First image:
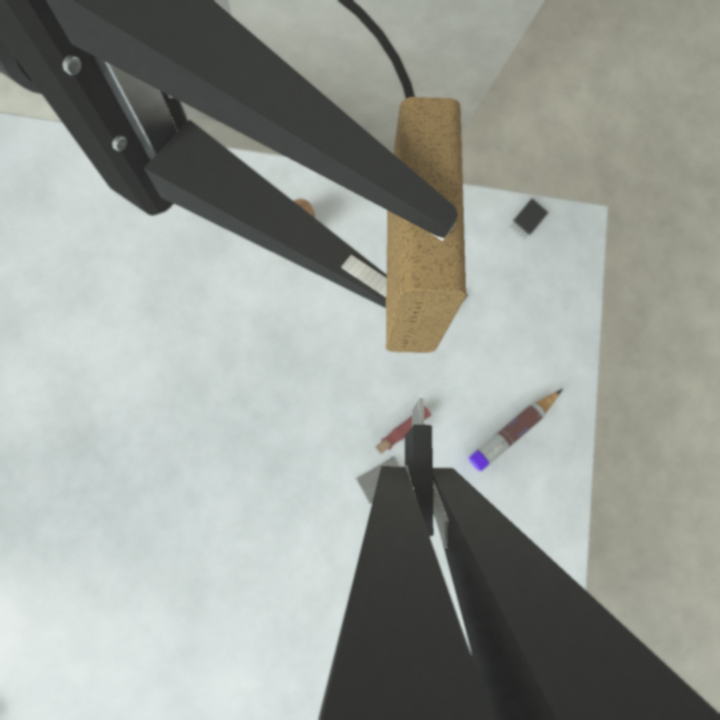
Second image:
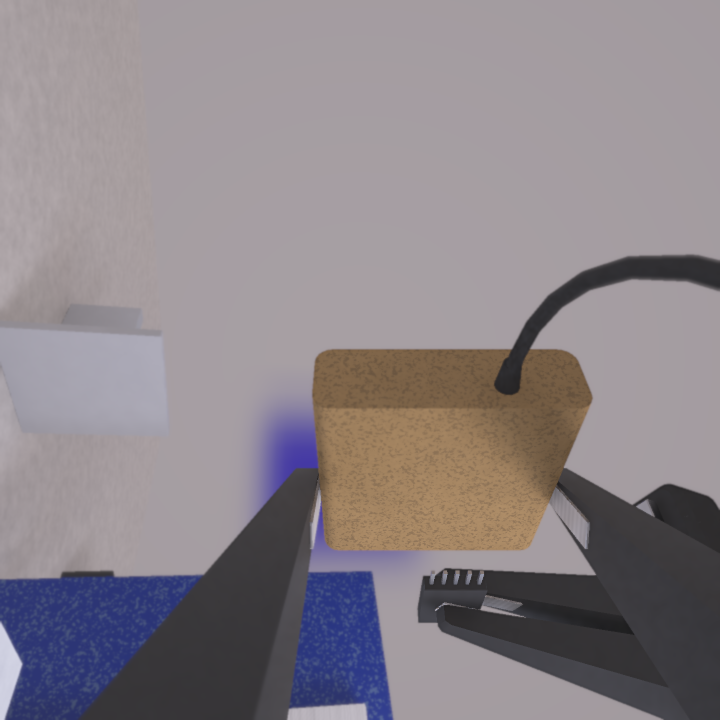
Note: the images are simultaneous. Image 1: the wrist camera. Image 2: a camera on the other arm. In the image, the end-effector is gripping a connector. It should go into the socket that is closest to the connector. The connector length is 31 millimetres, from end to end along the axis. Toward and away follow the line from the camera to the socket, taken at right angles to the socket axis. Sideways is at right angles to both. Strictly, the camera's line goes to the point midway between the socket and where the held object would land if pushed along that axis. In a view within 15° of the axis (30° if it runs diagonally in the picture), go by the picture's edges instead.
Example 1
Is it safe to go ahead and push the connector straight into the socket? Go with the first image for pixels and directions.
Yes. It's lined up and straight, so guide it straight in.
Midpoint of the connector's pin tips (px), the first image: (417, 404)
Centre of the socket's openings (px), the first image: (416, 313)
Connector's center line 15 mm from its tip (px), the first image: (417, 465)
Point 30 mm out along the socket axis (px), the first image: (417, 428)
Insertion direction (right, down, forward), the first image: [0.02, -0.96, 0.26]
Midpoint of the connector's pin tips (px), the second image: (457, 572)
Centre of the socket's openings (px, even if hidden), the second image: (468, 529)
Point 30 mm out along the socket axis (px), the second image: (455, 581)
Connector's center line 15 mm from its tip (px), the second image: (451, 595)
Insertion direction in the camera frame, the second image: [0.00, -0.72, -0.69]
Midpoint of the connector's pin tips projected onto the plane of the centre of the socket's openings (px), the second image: (468, 529)
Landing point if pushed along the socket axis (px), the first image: (416, 313)
